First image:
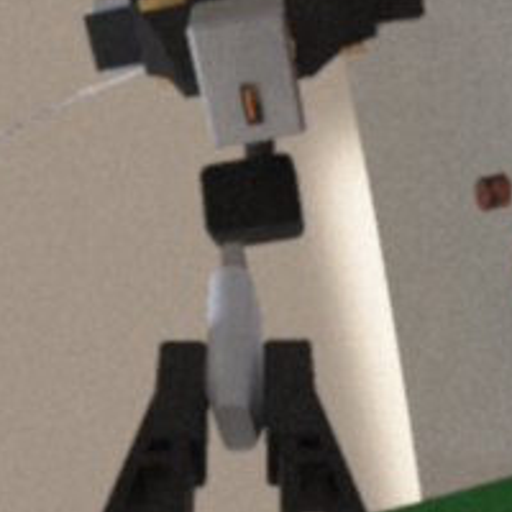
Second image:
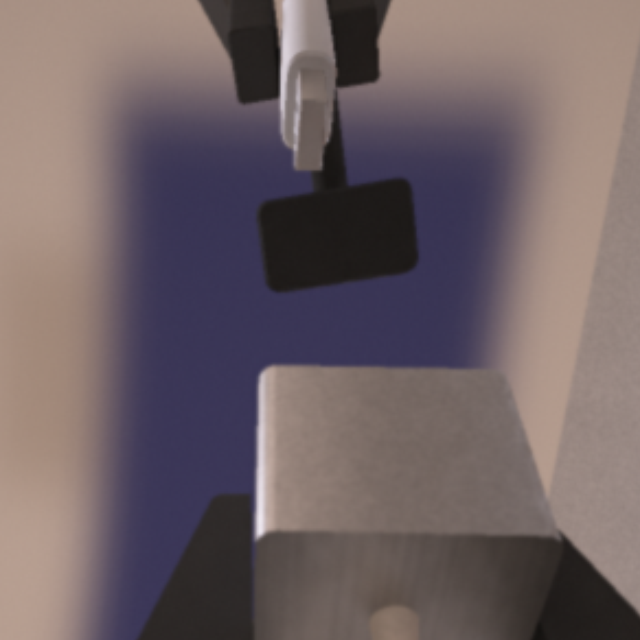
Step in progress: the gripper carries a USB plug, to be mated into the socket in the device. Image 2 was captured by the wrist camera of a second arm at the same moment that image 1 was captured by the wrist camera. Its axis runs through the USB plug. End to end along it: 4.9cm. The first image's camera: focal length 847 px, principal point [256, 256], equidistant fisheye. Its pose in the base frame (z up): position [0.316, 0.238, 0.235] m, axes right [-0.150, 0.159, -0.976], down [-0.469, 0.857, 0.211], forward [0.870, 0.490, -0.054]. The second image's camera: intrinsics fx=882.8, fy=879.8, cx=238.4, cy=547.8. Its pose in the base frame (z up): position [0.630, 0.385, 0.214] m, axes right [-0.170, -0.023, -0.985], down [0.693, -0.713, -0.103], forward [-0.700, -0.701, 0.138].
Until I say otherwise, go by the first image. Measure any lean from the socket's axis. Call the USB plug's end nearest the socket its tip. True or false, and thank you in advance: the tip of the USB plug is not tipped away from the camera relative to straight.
True

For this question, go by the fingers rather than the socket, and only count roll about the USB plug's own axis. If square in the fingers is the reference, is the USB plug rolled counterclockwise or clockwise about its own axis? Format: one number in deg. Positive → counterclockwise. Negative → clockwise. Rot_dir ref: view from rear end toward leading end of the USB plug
10.9

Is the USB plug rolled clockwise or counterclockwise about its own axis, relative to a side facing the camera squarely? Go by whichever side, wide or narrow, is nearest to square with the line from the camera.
Counterclockwise

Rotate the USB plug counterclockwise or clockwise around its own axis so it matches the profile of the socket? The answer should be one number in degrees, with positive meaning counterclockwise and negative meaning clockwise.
-1.3

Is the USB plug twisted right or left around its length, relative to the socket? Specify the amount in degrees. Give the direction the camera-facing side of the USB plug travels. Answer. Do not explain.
1.3° left

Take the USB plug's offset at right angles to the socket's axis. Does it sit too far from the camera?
Yes.
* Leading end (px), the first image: [236, 264]
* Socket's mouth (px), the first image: [252, 104]
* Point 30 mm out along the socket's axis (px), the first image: [253, 143]
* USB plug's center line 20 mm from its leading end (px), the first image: [236, 322]
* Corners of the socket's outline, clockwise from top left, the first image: [239, 85], [256, 82], [264, 122], [247, 125]
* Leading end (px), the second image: [311, 136]
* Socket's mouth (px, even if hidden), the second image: [371, 446]
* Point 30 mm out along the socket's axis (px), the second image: [356, 319]
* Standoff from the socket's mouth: 68 mm
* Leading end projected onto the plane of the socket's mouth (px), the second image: [327, 357]
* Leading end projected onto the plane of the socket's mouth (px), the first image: [238, 147]

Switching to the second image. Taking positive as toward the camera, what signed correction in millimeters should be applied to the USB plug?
-13 mm

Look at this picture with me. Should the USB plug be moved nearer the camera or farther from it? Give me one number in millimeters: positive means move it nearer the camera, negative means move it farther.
-13 mm

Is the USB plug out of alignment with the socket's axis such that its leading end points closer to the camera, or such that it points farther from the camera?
Farther

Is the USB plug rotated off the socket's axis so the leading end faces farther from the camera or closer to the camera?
Farther

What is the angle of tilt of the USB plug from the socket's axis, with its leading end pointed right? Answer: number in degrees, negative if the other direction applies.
0.0
